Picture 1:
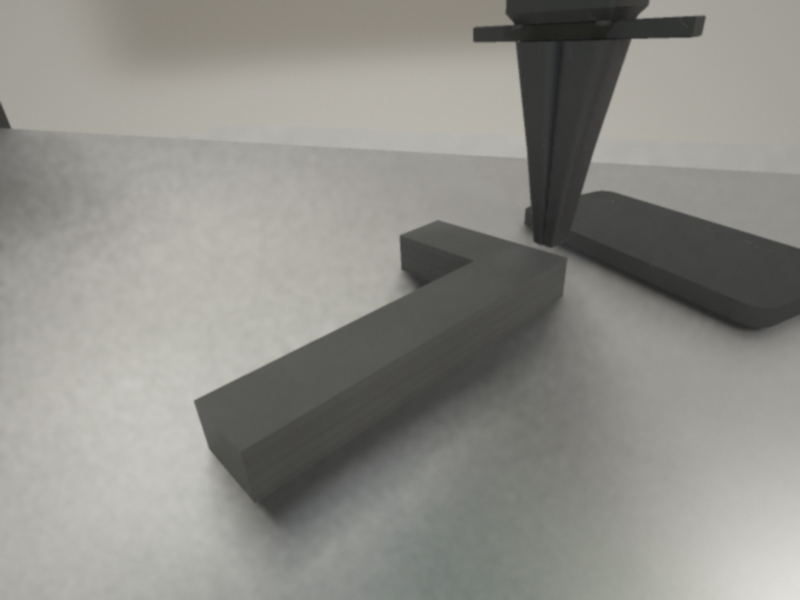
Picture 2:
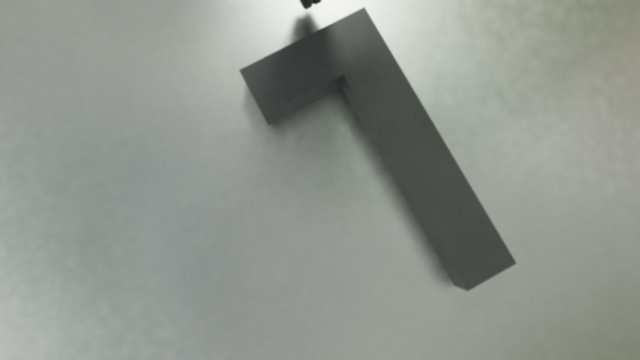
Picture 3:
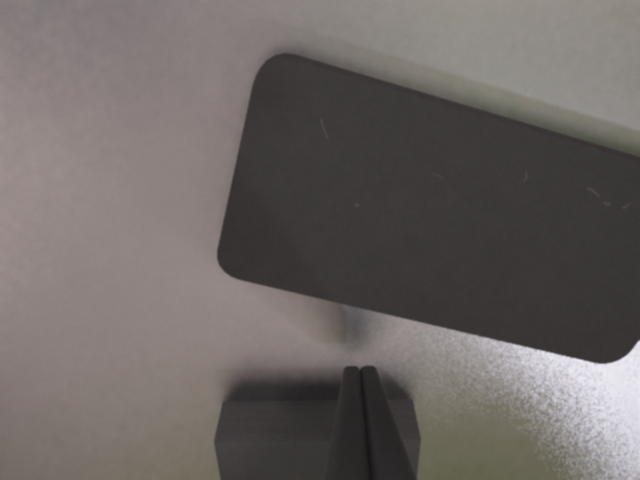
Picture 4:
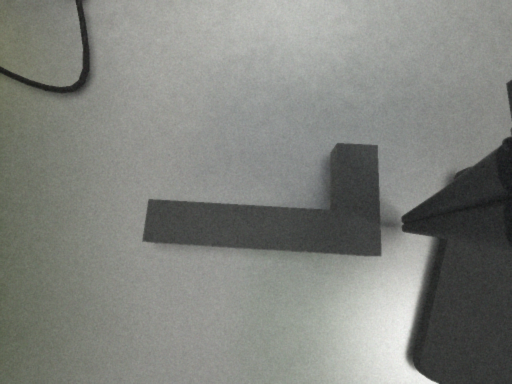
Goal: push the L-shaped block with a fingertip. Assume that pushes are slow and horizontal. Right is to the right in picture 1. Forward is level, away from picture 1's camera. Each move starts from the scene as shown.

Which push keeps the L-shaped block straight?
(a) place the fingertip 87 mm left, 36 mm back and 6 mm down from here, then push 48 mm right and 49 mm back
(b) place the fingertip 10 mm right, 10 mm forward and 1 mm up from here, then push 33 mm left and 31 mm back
(b)

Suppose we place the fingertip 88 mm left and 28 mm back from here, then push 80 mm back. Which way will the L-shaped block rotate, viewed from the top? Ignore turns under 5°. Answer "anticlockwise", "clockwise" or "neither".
anticlockwise

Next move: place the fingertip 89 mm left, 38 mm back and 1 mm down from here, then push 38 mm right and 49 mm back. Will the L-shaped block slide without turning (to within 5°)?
No.
